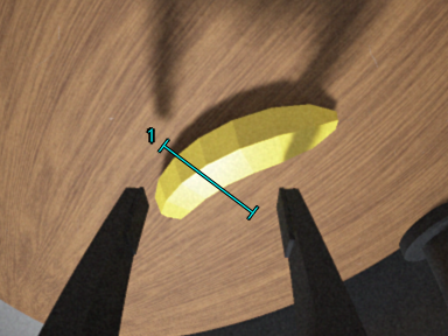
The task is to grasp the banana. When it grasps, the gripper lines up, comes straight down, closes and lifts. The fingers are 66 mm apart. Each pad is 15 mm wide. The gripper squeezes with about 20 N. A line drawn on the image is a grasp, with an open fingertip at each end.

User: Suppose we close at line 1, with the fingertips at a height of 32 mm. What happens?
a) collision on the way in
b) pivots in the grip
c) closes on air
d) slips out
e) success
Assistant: c
